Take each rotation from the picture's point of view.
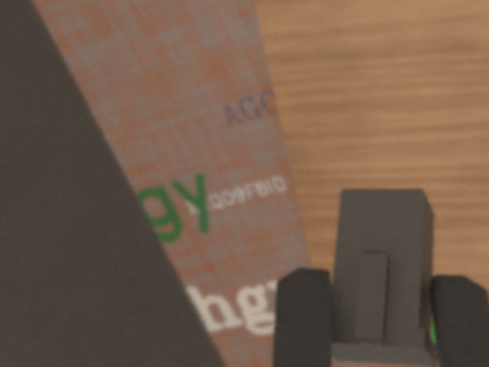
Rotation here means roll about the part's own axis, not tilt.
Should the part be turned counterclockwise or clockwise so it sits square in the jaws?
Clockwise
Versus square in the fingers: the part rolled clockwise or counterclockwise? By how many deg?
Counterclockwise, 19°
